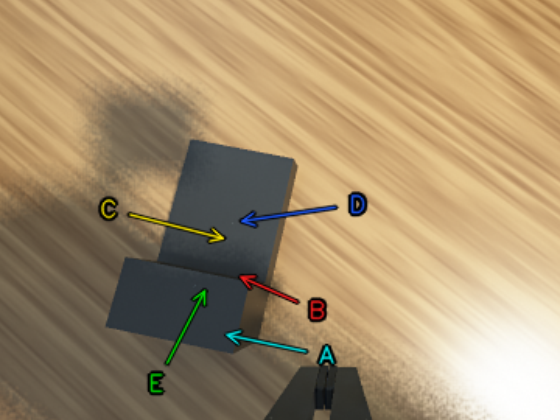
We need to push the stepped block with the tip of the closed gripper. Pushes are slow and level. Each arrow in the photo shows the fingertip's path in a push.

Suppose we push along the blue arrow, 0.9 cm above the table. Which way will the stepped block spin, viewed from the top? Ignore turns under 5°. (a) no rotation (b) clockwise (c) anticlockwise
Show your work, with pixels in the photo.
The push goes from (335, 207) to (242, 221).
In the photo, it goes mostly left.
The center of mass is at (212, 262). Projected to the push's height, it's at (217, 263).
The push's line passes above the center of mass.
Pushing left, above the center of mass, turns it counterclockwise.
Answer: c
